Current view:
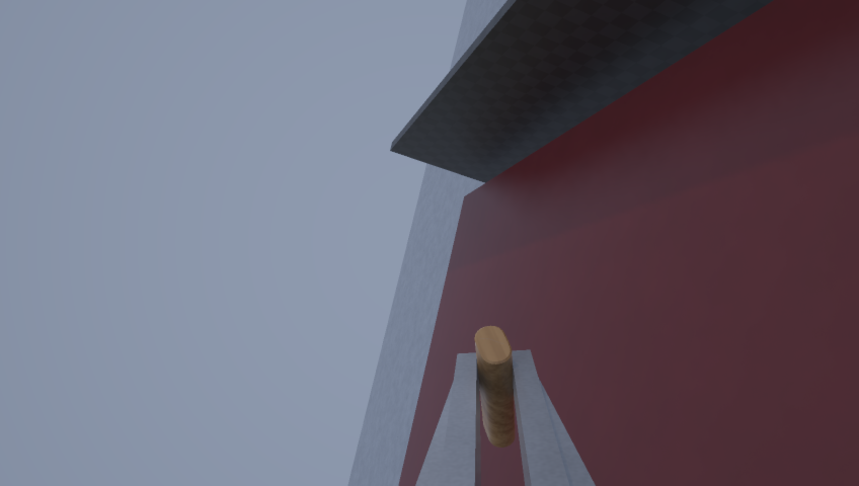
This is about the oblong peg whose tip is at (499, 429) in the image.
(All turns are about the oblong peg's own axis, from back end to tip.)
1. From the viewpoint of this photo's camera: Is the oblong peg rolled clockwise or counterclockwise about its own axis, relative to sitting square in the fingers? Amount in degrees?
counterclockwise, 16°
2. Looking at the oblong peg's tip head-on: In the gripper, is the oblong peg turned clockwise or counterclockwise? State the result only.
clockwise
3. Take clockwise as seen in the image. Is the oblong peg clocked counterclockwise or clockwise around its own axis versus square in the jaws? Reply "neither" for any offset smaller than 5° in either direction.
counterclockwise
